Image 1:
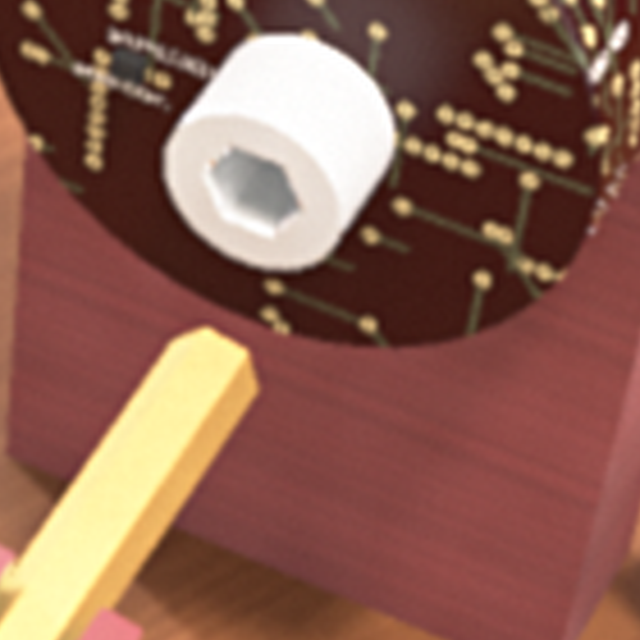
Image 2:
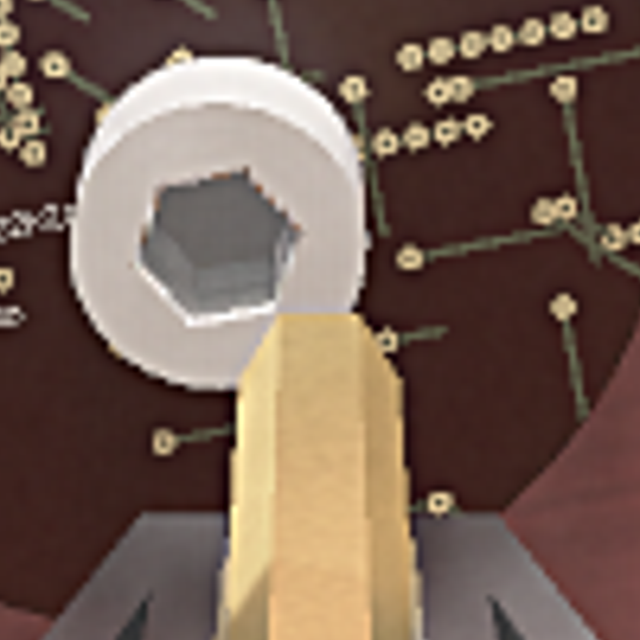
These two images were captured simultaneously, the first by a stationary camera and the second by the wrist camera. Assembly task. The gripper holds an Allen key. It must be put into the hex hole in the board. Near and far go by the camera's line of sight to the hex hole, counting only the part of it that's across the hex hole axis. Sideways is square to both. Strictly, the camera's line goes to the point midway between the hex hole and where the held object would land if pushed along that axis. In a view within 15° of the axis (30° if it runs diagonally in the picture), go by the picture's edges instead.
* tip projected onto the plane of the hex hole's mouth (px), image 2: x=319, y=280
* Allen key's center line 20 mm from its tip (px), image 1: x=108, y=522
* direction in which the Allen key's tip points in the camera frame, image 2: [0.00, -0.37, 0.93]
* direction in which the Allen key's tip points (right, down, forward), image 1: [0.48, -0.72, 0.50]
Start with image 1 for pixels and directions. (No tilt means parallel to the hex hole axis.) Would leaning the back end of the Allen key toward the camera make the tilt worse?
No
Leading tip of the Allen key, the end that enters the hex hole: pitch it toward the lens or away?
Away
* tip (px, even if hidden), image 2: x=319, y=375
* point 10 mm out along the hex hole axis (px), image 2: x=212, y=301
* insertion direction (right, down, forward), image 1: [0.48, -0.70, 0.53]
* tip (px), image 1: x=218, y=361
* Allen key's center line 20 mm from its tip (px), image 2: x=319, y=527
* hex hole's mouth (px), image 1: x=252, y=191
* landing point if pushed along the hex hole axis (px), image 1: x=303, y=237
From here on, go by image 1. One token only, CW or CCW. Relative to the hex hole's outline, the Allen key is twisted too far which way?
CW
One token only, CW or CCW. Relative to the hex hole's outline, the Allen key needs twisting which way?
CCW
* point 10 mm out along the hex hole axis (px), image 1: x=201, y=263
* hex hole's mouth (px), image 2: x=217, y=247
